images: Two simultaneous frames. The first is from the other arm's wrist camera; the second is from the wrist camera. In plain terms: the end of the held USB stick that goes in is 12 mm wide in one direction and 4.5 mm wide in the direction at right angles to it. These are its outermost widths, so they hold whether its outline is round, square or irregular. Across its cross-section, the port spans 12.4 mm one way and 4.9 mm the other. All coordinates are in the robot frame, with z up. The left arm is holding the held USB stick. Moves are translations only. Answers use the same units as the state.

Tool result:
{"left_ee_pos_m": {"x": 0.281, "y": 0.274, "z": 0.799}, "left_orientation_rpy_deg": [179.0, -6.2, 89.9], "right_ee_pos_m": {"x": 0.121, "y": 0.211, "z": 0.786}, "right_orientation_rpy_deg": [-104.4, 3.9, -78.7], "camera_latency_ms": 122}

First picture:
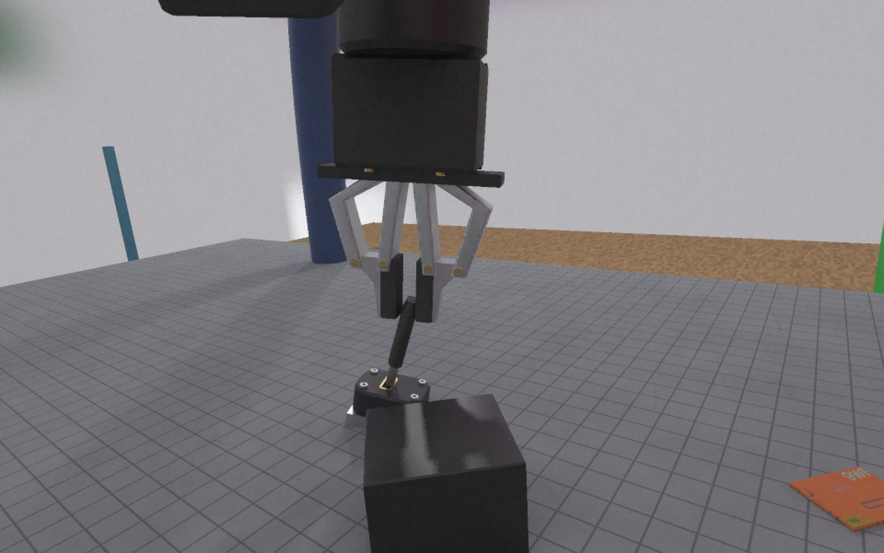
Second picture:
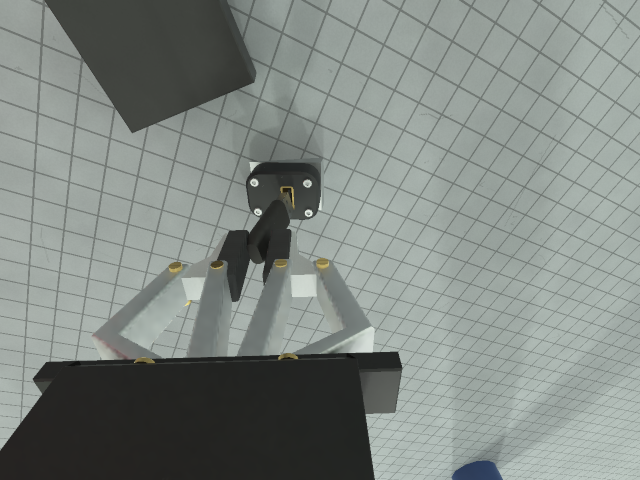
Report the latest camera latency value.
122 ms
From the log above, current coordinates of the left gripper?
{"x": 0.281, "y": 0.274, "z": 0.799}
